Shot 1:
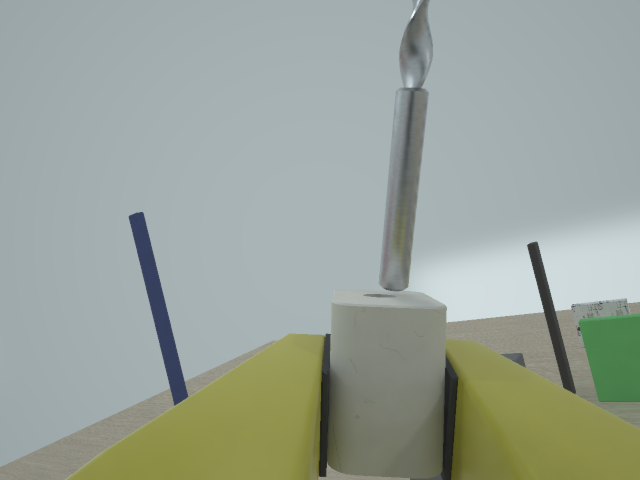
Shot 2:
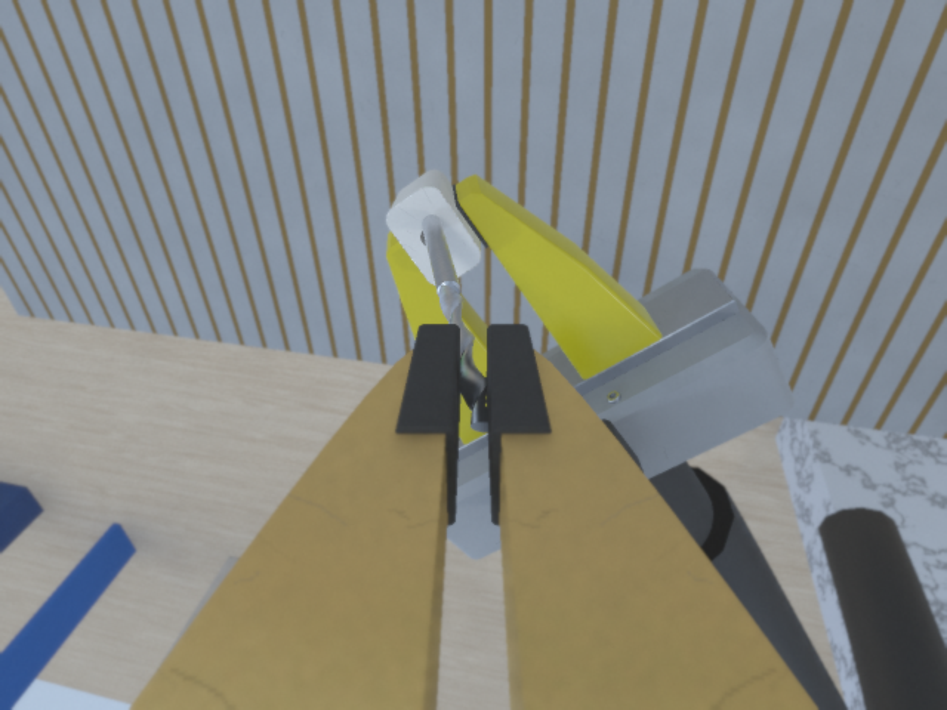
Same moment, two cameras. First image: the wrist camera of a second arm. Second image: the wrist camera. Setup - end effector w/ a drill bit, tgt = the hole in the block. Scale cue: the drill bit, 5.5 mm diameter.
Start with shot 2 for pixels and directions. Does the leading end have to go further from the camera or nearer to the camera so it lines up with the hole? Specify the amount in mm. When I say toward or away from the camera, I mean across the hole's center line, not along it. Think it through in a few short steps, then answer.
Shot 2: leading end at (431, 223), hole at (430, 237)
Shot 1: leading end at (393, 287), hole at (379, 295)
Let g be the gap along the axis, d the offset away from shot 2's camera, and s the offset to the right in shot 2
s ≈ -0.8 mm
In shot 2 it looks -3.8 mm out along the axis: 0.29 g + 0.96 d + 0.01 s = -3.8
In shot 1 it looks 1.7 mm out along the axis: 1.0 g - 0.07 d - 0.07 s = 1.7
Solving: g = 1.3 mm, d = -4.4 mm
So: further, 4.4 mm

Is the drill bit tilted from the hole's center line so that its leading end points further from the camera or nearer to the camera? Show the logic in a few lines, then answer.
Leading end at (431, 223)
50 mm back along its center line: (459, 330)
If it were straight, that would be at (414, 288)
The difference has a component of 33.0 px further from the camera
At about 4.47 px/mm, that's 33.0 / 4.47 = 7.4 mm
Its rear end leans asin(7.4 / 50) = 9° that way, so its leading end points nearer to the camera
So: nearer

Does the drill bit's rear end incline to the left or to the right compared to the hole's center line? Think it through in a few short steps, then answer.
Leading end at (431, 223)
50 mm back along its center line: (459, 330)
If it were straight, that would be at (414, 288)
The difference has a component of 54.2 px to the right
At about 4.87 px/mm, that's 54.2 / 4.87 = 11.1 mm
Its rear end leans asin(11.1 / 50) = 13° that way, so its leading end points to the left
So: right
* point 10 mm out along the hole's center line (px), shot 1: (381, 239)
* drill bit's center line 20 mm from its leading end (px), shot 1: (403, 179)
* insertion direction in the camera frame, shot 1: [-0.03, 1.00, -0.02]
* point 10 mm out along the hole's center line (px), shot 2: (428, 248)
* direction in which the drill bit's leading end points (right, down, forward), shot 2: [-0.17, -0.63, 0.76]
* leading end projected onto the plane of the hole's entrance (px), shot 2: (431, 221)
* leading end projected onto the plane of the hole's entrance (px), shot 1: (392, 294)
